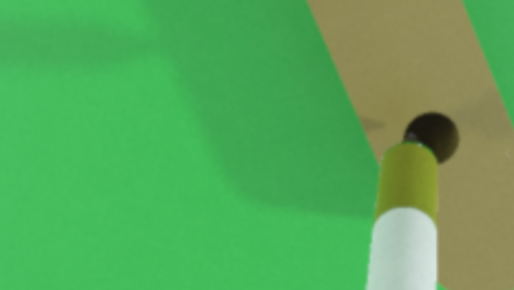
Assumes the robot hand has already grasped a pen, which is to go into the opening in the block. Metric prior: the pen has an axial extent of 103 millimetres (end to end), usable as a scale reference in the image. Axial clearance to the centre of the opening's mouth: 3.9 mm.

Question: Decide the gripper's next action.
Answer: Tilt the pen's rear end 7.8 degrees to the right and 7.4 degrees nearer to the camera, pivoting on its leading end. Shift the pen 3.2 mm to the right and 2.8 mm further from the camera. Then guide it straight in.
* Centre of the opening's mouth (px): (431, 139)
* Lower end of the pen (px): (410, 135)
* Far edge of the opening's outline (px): (438, 164)
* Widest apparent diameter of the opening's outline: 57 px
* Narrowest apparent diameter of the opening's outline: 53 px
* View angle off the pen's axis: 26.7 degrees
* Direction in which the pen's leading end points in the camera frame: [0.00, -0.37, 0.93]
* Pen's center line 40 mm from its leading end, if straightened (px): (432, 224)
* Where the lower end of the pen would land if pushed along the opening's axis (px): (409, 128)
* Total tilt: 10.8 degrees
